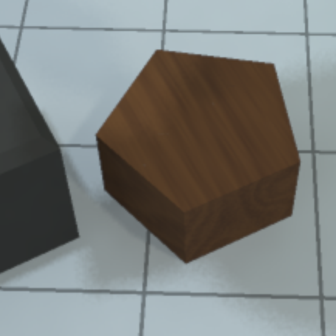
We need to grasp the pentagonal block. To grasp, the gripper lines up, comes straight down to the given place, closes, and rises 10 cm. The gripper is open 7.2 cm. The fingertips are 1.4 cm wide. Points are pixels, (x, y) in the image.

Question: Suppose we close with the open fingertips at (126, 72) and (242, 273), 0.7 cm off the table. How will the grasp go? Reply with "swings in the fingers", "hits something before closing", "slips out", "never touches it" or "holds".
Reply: holds
